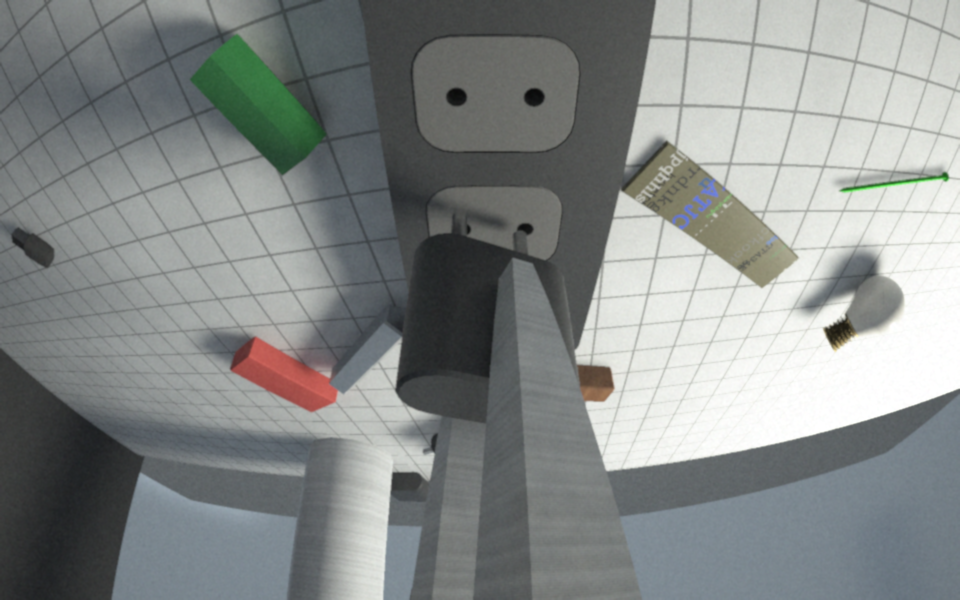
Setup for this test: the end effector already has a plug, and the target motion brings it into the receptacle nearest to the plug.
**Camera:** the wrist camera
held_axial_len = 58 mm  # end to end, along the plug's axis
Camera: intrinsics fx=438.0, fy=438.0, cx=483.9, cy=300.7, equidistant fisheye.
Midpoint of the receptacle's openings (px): (494, 229)
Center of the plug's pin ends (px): (490, 225)
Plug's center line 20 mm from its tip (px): (490, 274)
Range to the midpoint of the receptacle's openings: 13.4 cm
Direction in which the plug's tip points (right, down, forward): [0.00, -0.76, 0.65]
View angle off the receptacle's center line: 40°
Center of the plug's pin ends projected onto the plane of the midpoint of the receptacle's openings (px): (489, 220)
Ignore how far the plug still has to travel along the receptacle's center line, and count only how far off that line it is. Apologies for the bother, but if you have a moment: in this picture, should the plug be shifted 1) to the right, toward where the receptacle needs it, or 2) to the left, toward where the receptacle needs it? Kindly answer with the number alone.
1
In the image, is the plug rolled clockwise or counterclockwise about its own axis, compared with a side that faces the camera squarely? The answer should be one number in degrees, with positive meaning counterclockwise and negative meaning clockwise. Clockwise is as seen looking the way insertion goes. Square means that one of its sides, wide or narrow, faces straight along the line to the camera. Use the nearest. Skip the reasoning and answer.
-23
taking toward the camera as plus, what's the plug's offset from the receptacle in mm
+3.6 mm
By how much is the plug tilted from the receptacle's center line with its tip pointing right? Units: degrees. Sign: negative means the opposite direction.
0
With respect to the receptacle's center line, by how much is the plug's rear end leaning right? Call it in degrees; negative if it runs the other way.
0
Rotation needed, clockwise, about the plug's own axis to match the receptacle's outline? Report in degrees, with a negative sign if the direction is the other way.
-22
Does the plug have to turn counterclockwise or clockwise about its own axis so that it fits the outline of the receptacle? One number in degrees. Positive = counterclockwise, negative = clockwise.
22
